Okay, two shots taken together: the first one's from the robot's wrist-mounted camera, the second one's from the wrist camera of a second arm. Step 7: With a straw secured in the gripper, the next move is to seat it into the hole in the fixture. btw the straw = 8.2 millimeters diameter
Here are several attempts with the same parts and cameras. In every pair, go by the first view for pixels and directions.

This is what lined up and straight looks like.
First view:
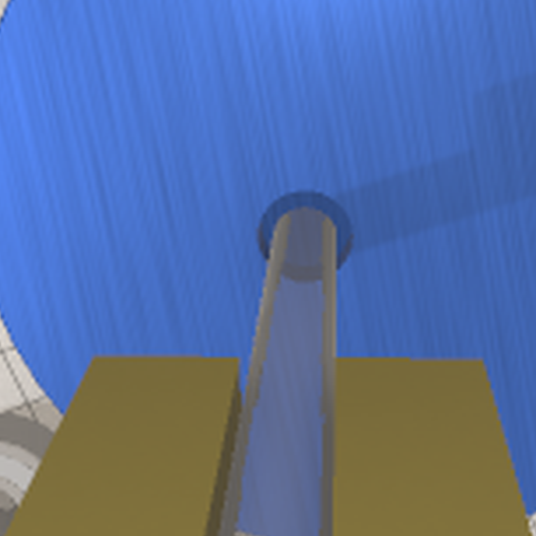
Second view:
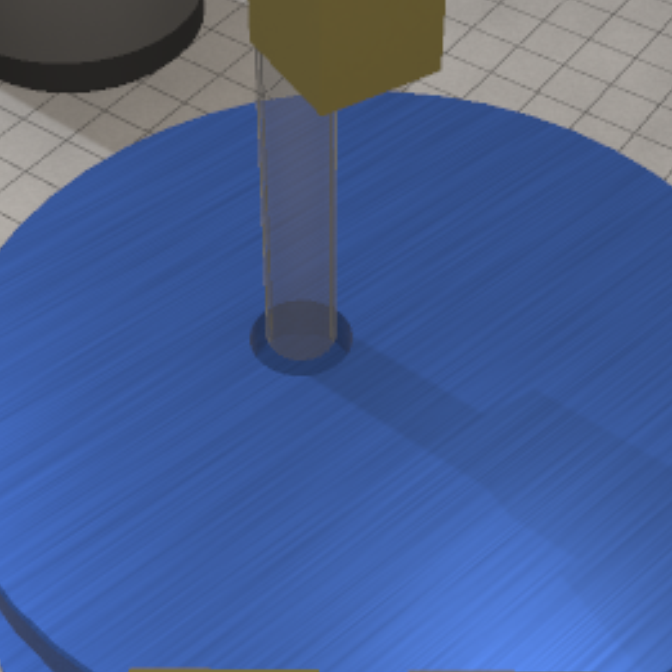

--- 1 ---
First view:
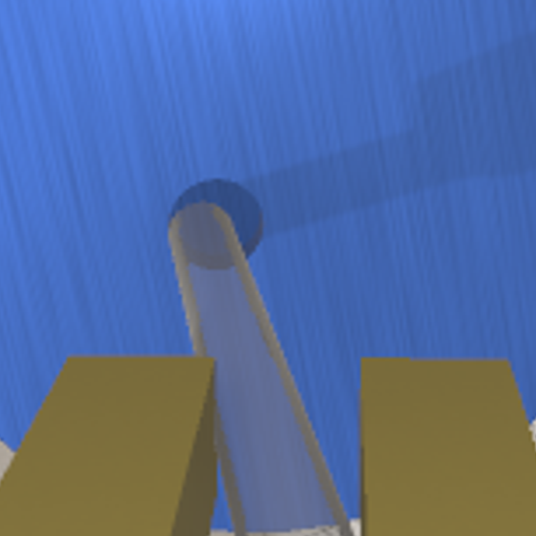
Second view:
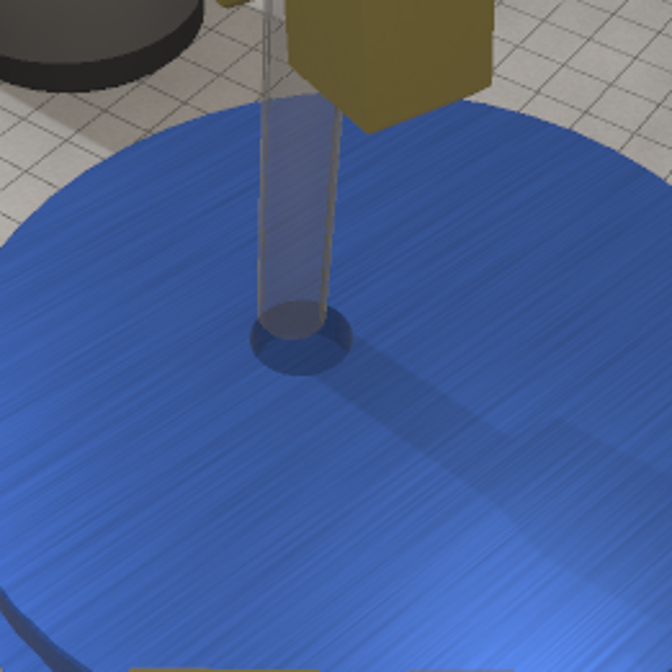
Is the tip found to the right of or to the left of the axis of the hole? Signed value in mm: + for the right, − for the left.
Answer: -2

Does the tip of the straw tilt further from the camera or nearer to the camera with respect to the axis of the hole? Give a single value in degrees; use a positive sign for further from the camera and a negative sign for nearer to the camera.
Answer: -0.4

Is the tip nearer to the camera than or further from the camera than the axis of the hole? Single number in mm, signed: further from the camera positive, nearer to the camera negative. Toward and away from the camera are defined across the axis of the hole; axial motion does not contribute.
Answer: 0
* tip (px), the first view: [200, 233]

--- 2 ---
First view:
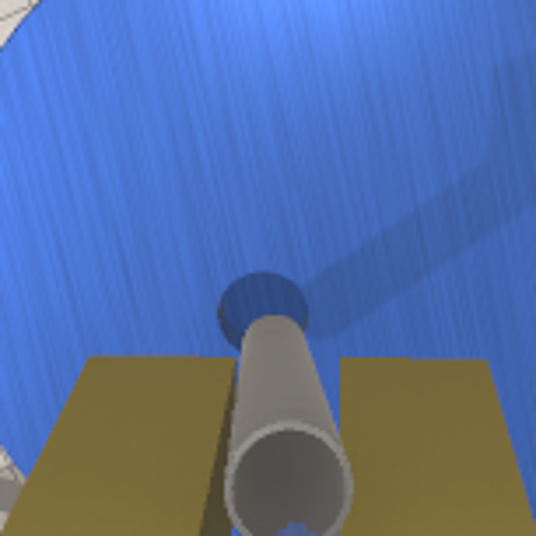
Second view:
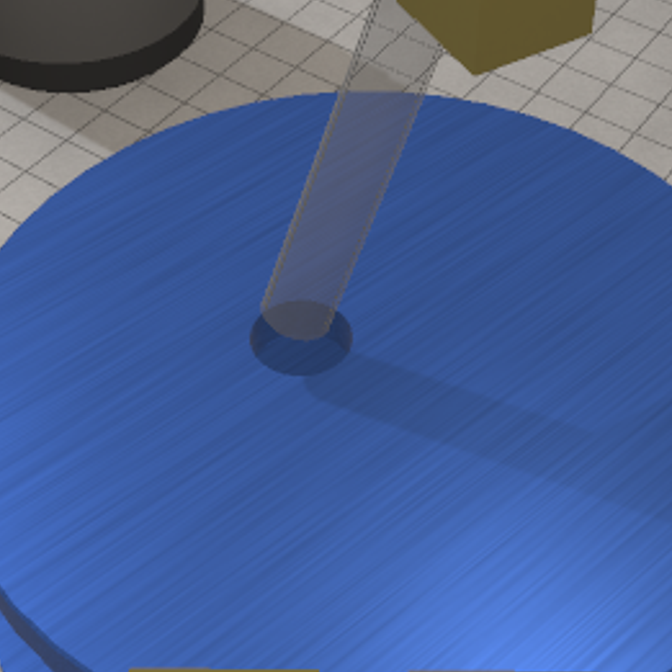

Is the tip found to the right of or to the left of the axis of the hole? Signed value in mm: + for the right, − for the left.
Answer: 2

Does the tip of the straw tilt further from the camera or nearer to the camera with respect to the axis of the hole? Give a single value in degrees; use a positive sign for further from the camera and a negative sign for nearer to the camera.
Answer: 17.7

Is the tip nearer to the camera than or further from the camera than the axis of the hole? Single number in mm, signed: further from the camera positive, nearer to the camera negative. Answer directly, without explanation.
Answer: 1
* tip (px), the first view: [274, 347]

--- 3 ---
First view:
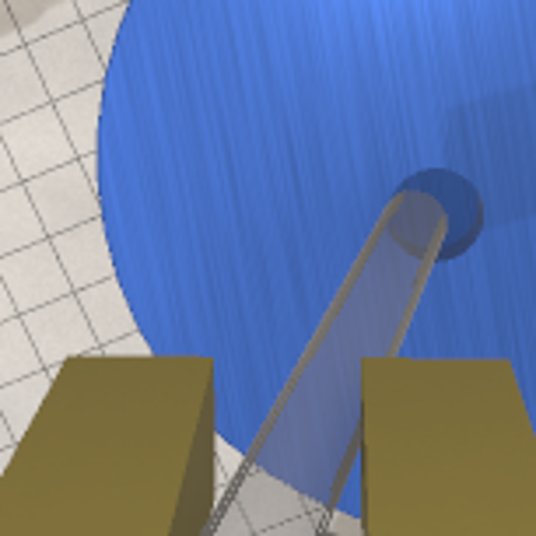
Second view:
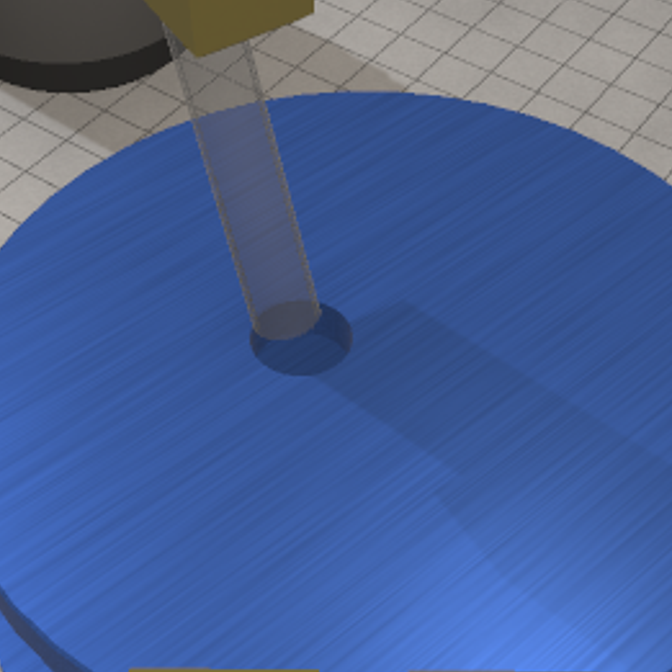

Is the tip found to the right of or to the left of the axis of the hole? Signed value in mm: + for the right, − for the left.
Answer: -3

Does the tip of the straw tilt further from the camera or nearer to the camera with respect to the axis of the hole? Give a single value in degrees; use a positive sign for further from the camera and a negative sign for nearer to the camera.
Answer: -1.8
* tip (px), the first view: [415, 221]
